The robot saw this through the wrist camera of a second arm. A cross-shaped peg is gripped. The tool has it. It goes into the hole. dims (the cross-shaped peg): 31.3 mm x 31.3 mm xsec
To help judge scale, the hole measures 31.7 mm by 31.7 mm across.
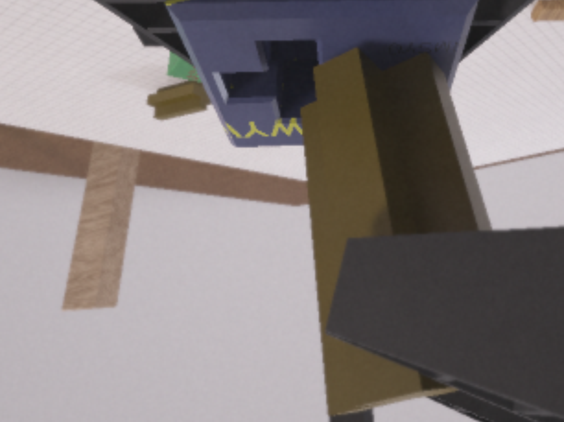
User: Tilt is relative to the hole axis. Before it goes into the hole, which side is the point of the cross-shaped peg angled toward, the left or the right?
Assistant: It's angled toward the left.
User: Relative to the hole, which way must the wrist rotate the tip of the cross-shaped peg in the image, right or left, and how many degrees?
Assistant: Right, 6 degrees
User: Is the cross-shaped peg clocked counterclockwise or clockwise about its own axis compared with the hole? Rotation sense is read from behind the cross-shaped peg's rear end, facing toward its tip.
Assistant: Counterclockwise
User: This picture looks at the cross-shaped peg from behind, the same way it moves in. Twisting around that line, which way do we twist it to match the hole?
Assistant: Clockwise.
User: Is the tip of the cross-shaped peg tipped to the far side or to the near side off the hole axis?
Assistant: Far side
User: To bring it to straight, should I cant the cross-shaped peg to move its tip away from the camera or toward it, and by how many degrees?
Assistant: Tip toward the camera, 2°
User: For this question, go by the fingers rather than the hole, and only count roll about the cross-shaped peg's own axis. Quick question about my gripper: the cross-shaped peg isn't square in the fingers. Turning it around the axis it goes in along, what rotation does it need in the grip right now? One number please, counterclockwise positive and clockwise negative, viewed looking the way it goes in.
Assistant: -30°
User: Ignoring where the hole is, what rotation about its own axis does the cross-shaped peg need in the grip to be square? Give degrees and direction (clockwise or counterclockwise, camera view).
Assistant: 30° clockwise
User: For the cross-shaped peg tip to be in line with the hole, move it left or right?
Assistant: Left
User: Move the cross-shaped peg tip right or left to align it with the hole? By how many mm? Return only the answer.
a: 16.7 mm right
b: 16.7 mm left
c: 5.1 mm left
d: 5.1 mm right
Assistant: b
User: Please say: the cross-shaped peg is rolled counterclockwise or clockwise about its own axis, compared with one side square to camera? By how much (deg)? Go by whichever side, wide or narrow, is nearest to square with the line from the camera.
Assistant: 22 deg counterclockwise
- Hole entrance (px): [296, 86]
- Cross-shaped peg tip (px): [372, 91]
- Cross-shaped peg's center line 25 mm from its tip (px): [393, 198]
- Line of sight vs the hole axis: 57 deg
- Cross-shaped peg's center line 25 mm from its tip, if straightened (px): [379, 201]
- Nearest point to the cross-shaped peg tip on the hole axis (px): [296, 95]
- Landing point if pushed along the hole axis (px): [371, 83]
